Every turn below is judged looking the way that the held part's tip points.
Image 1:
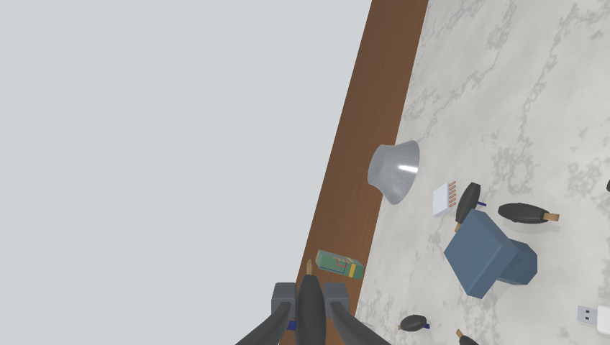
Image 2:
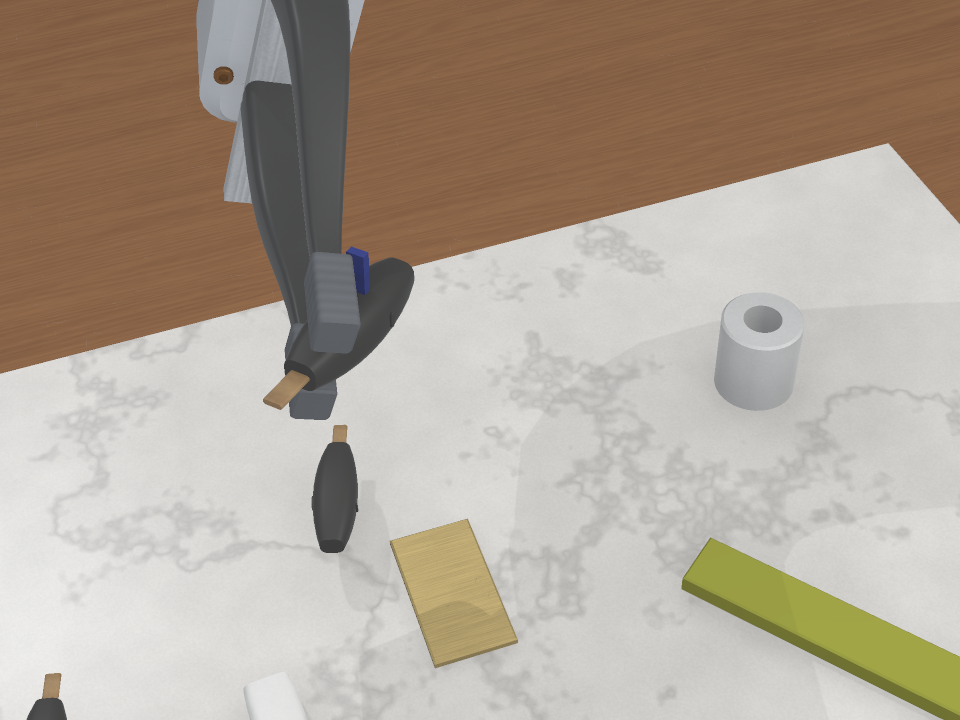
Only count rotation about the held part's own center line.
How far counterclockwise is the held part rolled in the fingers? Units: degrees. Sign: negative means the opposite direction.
-17.1
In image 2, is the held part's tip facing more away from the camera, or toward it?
toward
